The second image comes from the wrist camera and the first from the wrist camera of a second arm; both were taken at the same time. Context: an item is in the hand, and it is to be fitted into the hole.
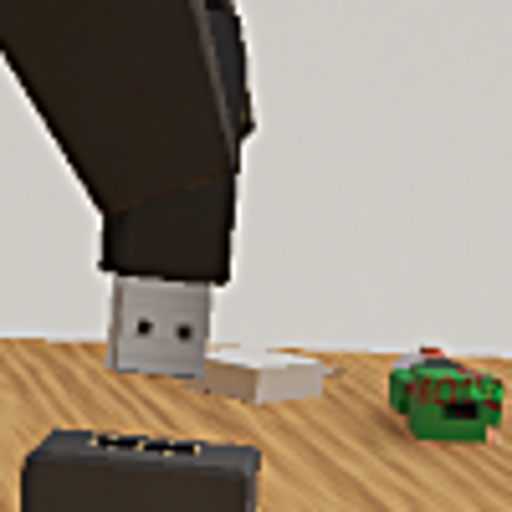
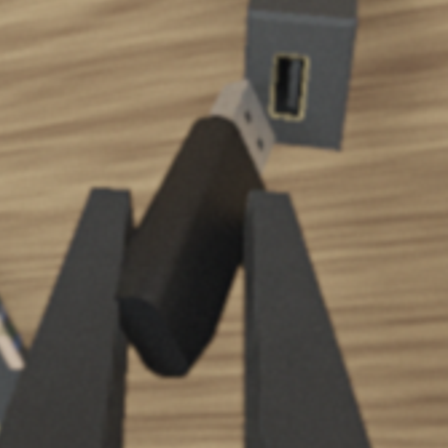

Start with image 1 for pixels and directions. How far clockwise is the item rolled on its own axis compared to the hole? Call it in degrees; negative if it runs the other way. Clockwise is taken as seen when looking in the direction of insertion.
-25
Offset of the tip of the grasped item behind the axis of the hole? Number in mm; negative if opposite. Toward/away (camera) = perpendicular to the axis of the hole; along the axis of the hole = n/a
6
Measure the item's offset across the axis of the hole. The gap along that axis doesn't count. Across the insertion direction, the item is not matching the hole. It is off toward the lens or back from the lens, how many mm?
Back from the lens, 6 mm.
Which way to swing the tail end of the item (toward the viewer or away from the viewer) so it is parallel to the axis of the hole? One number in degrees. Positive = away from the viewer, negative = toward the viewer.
-8
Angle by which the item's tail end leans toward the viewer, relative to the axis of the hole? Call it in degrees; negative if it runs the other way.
-8
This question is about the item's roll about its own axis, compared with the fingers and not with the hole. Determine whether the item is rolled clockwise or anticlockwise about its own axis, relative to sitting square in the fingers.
Anticlockwise
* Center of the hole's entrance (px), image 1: (145, 446)
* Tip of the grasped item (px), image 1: (154, 375)
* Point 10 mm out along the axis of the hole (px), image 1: (150, 366)
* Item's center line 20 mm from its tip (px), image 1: (169, 214)
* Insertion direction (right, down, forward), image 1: [-0.07, 0.95, 0.29]
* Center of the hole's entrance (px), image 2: (288, 87)
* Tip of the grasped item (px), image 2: (250, 111)
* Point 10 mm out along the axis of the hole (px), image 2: (284, 123)
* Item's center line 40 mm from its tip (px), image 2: (164, 306)
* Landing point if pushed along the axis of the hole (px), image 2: (255, 83)
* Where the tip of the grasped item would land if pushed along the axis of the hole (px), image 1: (151, 438)
